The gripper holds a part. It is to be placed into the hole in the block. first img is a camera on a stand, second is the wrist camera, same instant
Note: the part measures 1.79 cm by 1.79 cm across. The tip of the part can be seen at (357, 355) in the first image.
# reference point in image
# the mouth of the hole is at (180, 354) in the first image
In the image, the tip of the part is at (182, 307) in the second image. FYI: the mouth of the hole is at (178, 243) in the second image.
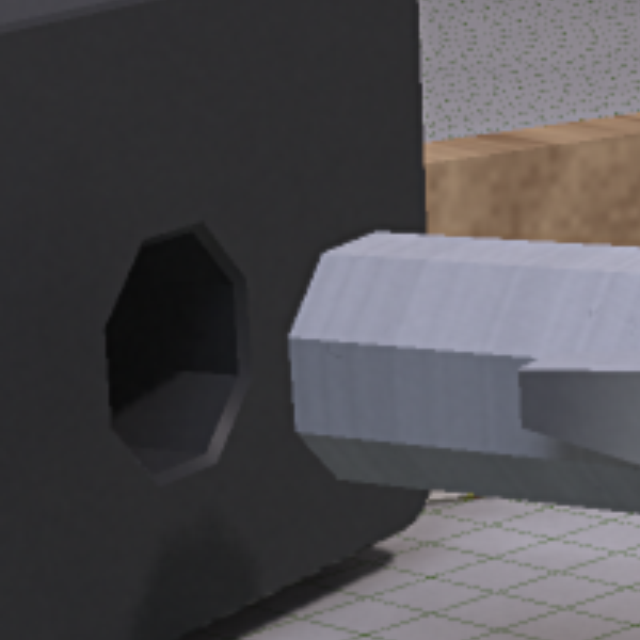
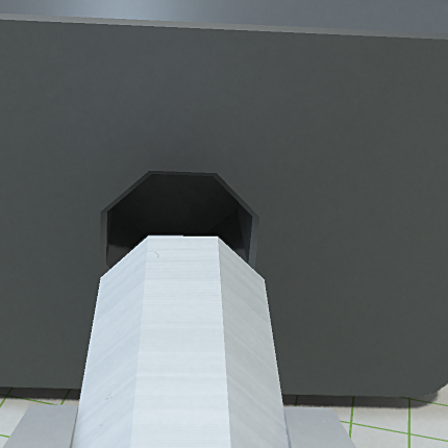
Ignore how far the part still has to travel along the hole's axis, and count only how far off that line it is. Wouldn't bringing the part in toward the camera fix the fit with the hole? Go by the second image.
No
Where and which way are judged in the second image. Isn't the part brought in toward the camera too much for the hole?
Yes
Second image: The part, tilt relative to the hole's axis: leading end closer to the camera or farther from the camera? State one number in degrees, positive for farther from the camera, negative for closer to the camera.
0
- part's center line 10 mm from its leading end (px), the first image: (468, 365)
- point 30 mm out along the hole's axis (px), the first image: (509, 380)
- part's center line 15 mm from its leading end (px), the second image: (181, 392)
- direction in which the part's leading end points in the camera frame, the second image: [0.00, -0.40, 0.92]
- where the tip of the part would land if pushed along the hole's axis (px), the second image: (179, 236)
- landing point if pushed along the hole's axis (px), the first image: (179, 342)
